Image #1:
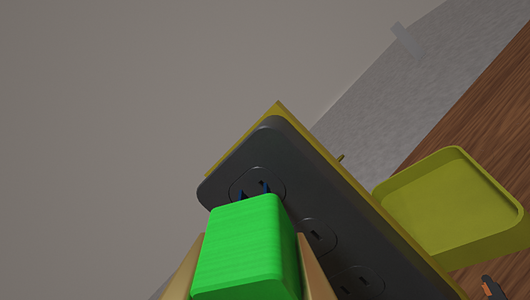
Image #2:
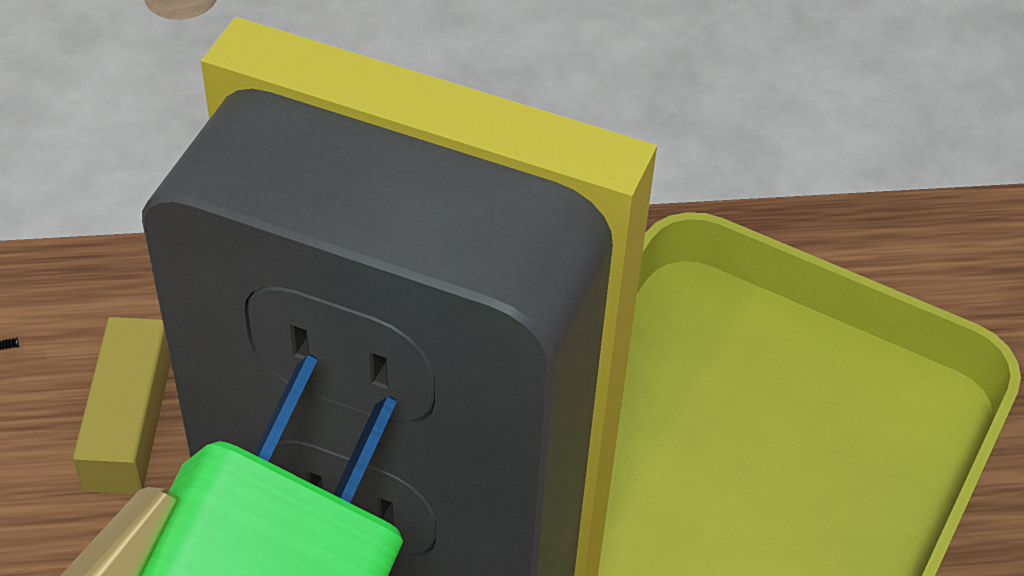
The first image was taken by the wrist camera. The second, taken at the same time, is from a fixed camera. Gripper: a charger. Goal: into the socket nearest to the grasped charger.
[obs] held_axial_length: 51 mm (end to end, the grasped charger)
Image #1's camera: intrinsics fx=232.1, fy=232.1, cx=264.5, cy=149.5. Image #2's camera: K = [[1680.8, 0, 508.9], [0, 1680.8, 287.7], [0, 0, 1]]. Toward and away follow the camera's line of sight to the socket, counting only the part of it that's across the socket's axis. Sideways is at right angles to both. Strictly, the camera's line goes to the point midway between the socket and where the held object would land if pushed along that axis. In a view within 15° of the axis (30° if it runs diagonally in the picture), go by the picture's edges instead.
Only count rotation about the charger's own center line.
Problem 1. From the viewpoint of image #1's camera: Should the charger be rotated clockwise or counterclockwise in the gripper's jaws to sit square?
clockwise
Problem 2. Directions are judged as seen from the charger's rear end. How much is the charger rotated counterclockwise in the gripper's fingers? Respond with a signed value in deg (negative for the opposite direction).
20.7
